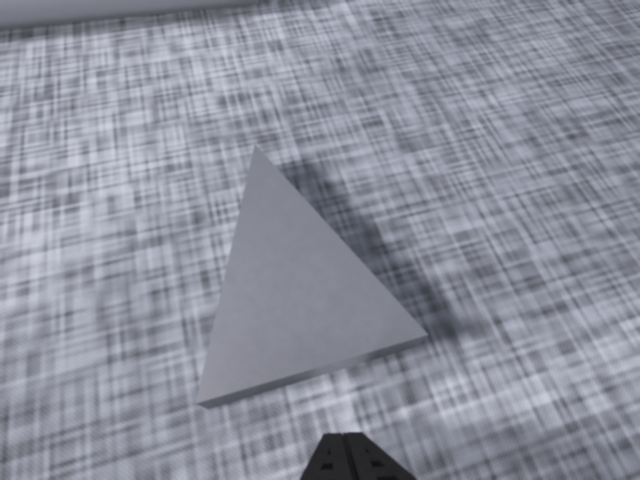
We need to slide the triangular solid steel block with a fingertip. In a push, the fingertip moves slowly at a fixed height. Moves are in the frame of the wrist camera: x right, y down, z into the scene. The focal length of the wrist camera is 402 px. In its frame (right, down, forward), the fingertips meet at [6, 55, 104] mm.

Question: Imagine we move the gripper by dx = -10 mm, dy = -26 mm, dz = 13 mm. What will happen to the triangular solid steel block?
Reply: It slides along with almost no turn.

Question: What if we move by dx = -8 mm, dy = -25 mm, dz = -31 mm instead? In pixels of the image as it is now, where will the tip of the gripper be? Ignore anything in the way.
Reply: [307, 404]

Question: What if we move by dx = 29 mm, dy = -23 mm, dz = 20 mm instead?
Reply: [434, 342]

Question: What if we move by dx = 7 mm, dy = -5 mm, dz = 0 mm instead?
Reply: [369, 432]
